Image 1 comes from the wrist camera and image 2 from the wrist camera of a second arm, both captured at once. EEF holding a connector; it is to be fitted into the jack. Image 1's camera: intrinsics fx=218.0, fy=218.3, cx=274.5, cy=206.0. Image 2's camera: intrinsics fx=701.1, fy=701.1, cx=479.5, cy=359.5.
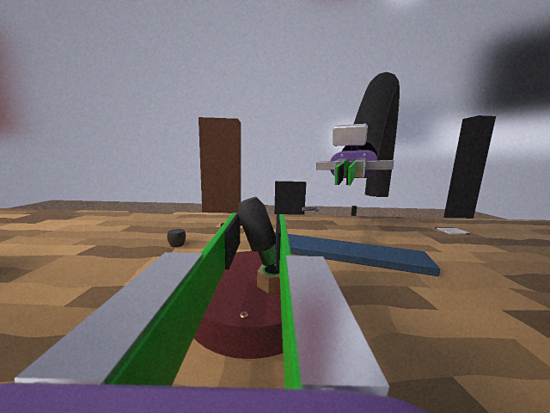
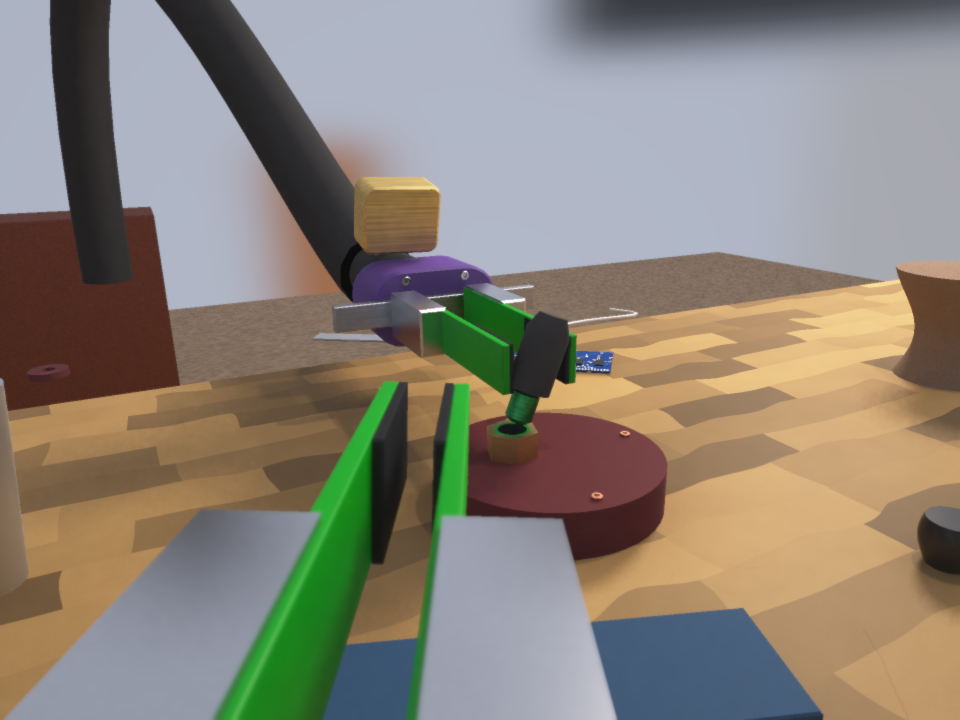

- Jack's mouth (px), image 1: [273, 269]
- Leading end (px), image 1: [271, 263]
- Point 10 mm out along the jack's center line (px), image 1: [273, 255]
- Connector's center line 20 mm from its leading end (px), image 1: [261, 236]
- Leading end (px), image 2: [517, 421]
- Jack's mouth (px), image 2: [512, 429]
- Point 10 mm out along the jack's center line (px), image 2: [512, 406]
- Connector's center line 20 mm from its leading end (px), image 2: [532, 376]
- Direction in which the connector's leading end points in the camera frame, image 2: [-0.31, 0.94, 0.15]
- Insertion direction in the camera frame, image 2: [0.02, 0.95, 0.30]
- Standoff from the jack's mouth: 3.8 mm
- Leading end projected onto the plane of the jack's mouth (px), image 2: [517, 429]
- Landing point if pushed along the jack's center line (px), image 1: [271, 268]
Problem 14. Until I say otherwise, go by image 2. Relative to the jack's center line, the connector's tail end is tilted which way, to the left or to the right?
Right
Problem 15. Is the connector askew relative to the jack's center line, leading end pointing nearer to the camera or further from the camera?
Nearer
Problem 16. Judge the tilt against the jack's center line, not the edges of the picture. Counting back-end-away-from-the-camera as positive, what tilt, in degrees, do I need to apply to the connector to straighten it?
-9 degrees
